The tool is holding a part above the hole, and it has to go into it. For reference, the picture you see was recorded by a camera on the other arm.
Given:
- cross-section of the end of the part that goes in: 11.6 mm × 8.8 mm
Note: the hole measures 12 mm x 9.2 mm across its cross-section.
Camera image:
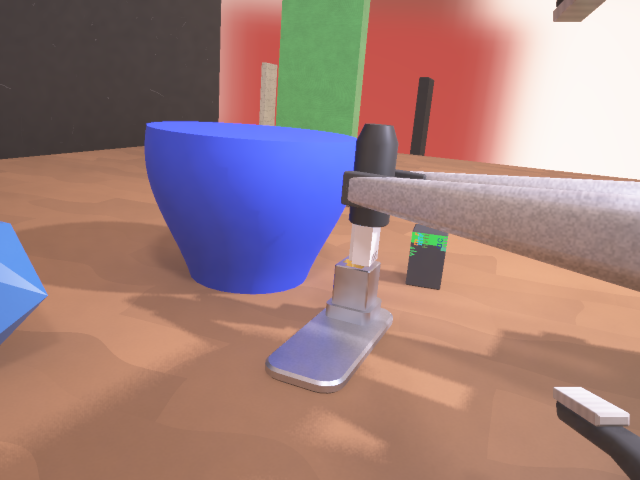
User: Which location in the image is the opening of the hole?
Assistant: (358, 263)
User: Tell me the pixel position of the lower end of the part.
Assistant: (364, 261)
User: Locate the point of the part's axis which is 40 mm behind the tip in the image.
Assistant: (376, 153)
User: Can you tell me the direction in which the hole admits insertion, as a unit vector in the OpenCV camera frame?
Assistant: [-0.08, 0.96, 0.28]
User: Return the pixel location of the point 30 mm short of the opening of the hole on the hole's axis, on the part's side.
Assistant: (366, 187)
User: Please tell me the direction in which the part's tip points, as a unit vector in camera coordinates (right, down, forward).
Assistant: [-0.08, 0.96, 0.28]
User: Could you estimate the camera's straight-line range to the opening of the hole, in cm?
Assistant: 19.9 cm
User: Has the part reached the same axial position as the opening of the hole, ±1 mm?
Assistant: No
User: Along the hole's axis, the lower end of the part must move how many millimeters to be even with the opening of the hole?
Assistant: 3.6 mm
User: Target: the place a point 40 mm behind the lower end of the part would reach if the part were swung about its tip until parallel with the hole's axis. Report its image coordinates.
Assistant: (376, 153)
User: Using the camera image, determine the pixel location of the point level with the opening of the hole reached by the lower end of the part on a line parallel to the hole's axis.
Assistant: (363, 270)
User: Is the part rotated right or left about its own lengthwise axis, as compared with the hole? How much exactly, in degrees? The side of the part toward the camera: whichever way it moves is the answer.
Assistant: Right, 3°
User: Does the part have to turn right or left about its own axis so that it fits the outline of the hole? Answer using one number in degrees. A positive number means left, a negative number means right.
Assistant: 3
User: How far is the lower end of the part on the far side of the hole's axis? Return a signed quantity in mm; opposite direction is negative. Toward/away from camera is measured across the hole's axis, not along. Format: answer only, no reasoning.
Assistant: -8.6
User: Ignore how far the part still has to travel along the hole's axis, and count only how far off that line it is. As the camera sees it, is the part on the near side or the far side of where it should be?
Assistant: the near side
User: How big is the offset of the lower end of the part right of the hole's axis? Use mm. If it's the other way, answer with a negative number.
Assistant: 2.3
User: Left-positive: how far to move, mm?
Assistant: 2.3 mm
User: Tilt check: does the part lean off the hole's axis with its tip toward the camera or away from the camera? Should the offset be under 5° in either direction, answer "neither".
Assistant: neither
